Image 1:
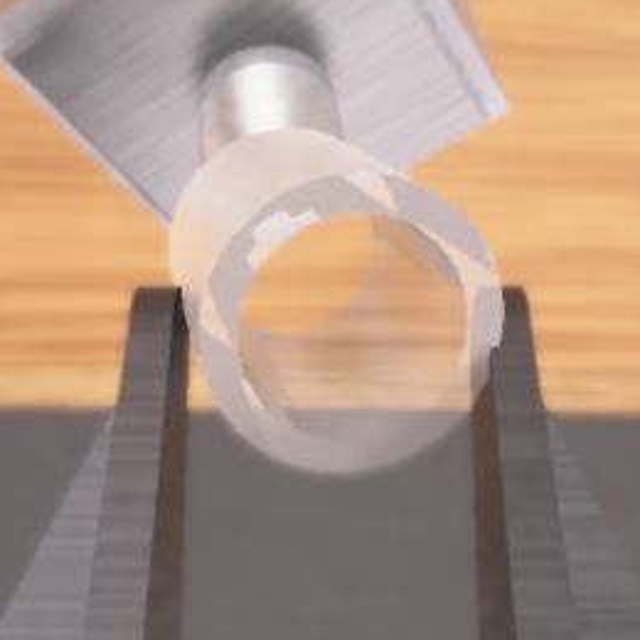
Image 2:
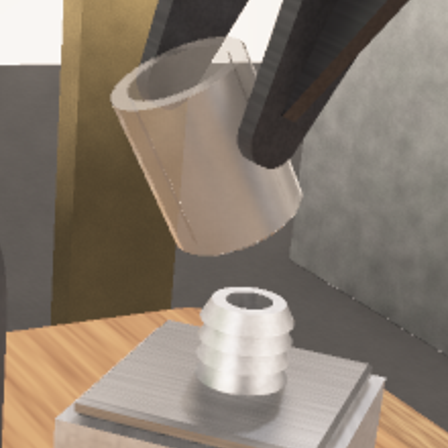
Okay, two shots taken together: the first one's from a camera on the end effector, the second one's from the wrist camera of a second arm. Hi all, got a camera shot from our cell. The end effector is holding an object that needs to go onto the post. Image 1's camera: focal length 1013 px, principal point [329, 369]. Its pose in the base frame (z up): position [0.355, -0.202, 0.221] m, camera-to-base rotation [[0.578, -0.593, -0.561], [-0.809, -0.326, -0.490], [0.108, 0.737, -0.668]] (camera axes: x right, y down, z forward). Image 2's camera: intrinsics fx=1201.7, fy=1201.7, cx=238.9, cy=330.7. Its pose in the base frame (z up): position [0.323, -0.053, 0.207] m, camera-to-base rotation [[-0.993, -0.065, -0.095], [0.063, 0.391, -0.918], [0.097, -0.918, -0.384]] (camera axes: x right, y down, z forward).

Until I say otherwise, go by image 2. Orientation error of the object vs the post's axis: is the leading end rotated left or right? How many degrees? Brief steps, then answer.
Leading end at [238, 216]
20 mm back along its center line: [194, 111]
If it were straight, that would be at [250, 96]
The difference has a component of 54.5 px left
At about 6.37 px/mm, that's 54.5 / 6.37 = 8.6 mm
Its tail end leans asin(8.6 / 20) = 25° that way, so its leading end points right
Final answer: right, 25°
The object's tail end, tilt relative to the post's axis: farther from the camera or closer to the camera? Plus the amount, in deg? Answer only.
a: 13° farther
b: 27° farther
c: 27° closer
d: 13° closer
d
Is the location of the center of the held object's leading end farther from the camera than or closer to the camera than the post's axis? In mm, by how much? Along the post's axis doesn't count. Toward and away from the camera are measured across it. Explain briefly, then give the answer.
Image 2: leading end at [238, 216], post at [249, 300]
Image 1: leading end at [286, 247], post at [276, 183]
Let g be the gap along the axis, d the offset away from image 2's camera, and s the offset to the right in image 2
s ≈ -3.2 mm
In image 2 it looks 13.5 mm out along the axis: 0.93 g + 0.36 d = 13.5
In image 1 it looks 0.3 mm across the axis (right is positive): 0.71 d - 0.7 s = 0.3
Solving: g = 15.6 mm, d = -2.7 mm
Final answer: closer, 2.7 mm
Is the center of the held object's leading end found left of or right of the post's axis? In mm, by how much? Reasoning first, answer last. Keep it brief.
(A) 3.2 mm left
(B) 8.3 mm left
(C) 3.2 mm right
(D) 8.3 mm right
Leading end at [238, 216], post at [249, 300]
Gap along the axis ≈ 15.6 mm
Pushed straight on, it lands at [229, 304]
Its miss has a component of 18.9 px left
Scale that way ≈ 5.86 px/mm
Offset = 18.9 / 5.86 = 3.2 mm
Final answer: A
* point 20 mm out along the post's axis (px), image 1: [291, 311]
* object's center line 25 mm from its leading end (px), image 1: [349, 323]
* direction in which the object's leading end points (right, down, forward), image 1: [-0.22, -0.33, 0.92]
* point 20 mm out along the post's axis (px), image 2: [261, 188]
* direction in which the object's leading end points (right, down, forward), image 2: [0.35, 0.77, 0.53]
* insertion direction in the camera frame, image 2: [-0.10, 0.92, 0.38]
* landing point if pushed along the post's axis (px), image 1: [275, 150]
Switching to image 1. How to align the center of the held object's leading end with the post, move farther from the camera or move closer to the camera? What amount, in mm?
farther, 4.3 mm
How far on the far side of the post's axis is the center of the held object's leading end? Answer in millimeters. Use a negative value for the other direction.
-4.3
